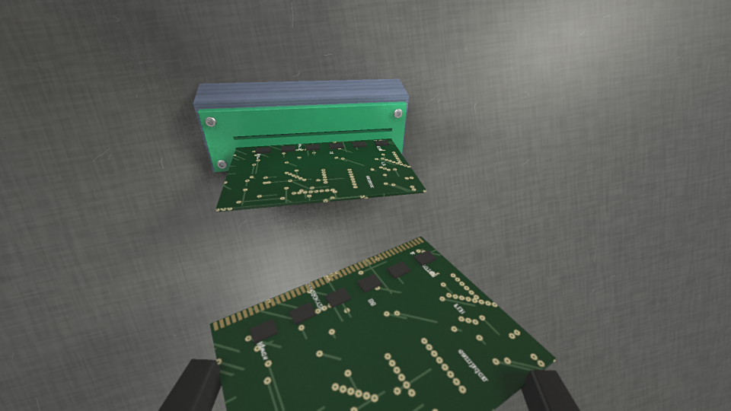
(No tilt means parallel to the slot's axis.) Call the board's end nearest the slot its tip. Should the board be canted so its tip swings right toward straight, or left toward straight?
Right
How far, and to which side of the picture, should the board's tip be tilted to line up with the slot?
19° to the right
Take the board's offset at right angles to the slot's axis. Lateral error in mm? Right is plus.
-4.1 mm
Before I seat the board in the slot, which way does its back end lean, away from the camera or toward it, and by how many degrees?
Away from the camera, by 2 degrees.
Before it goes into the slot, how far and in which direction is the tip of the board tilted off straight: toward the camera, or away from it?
2° toward the camera
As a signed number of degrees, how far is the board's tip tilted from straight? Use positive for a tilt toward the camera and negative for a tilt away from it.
+2°
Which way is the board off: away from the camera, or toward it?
away
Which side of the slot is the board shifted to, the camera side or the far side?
The far side, 25.8 mm.
